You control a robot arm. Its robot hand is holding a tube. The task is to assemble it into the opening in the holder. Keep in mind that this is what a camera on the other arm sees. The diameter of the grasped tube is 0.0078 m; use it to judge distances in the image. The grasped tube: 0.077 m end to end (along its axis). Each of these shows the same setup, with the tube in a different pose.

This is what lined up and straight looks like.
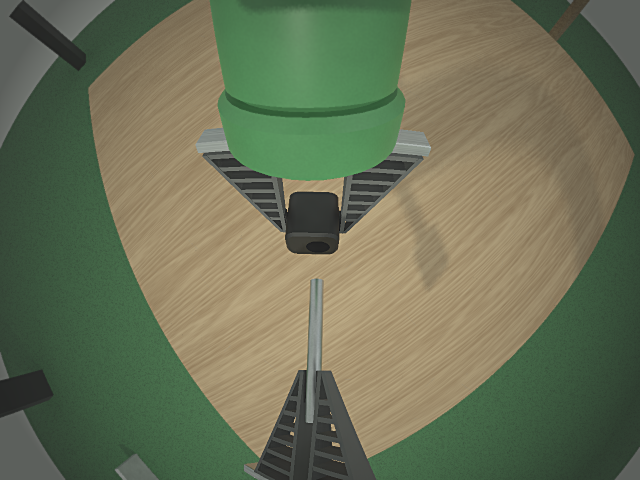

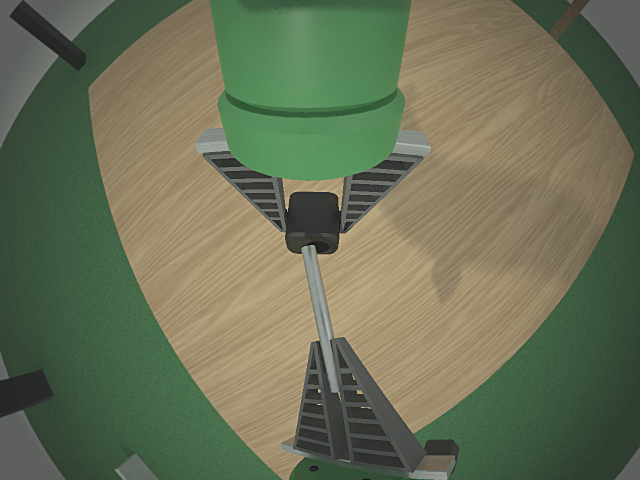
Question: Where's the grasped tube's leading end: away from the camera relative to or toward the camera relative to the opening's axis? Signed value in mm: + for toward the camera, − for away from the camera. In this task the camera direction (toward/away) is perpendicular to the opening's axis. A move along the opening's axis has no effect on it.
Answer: 14.2
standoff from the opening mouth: 8.2 mm

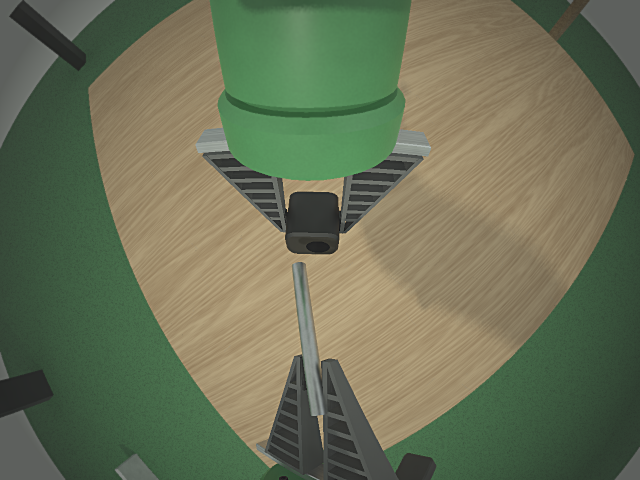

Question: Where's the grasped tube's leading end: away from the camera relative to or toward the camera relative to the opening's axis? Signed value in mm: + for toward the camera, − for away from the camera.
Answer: 8.7
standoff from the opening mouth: 16.6 mm

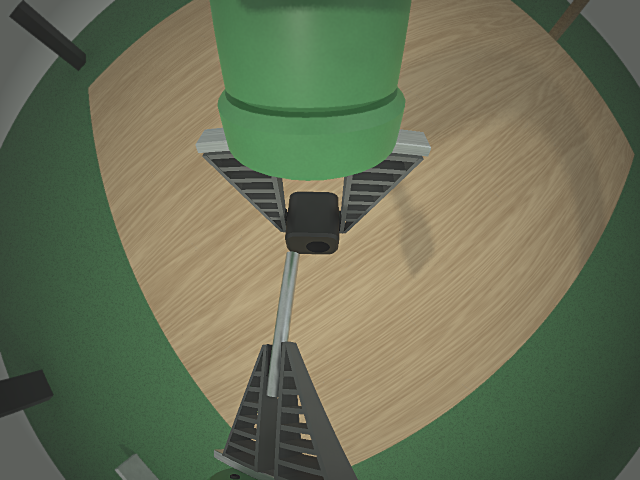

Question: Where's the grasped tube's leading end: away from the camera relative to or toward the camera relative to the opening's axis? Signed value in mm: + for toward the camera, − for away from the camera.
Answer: 6.7
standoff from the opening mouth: 9.1 mm

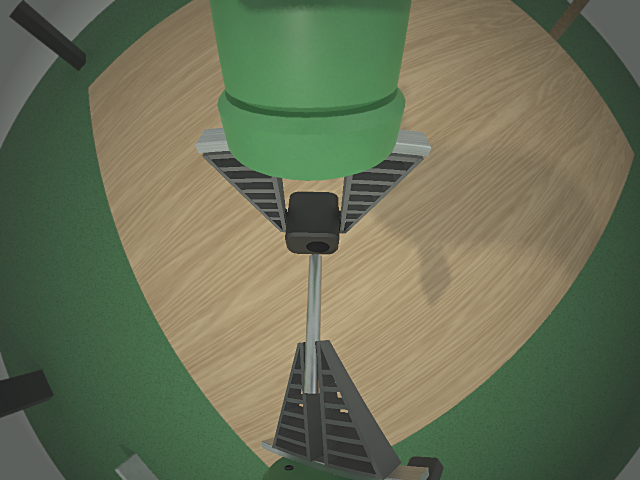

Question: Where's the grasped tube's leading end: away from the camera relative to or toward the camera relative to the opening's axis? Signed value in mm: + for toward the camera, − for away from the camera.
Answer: -1.0
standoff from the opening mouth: 6.2 mm

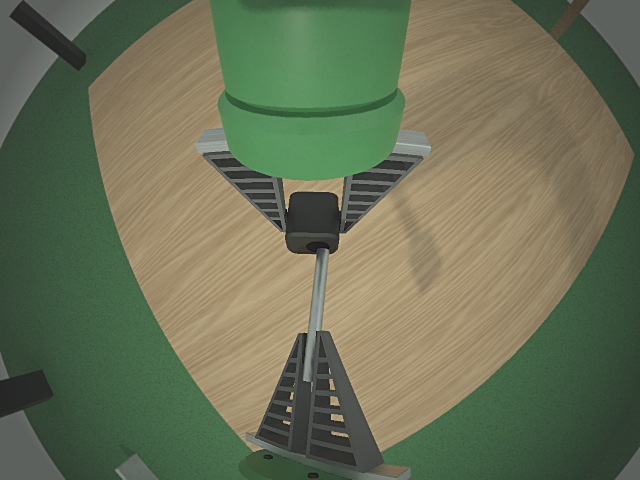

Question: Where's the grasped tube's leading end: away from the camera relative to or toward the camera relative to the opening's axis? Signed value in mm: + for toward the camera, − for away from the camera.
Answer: -3.5
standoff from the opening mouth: 0.6 mm

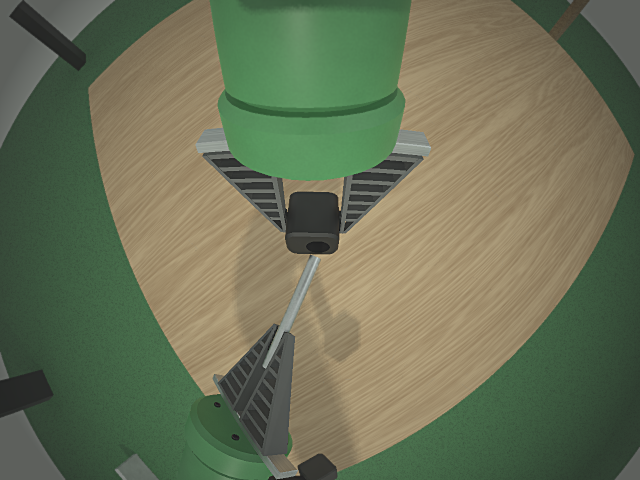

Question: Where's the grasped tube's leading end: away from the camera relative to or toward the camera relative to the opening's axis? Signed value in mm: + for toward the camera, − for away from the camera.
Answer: -7.8
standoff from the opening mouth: 3.0 mm
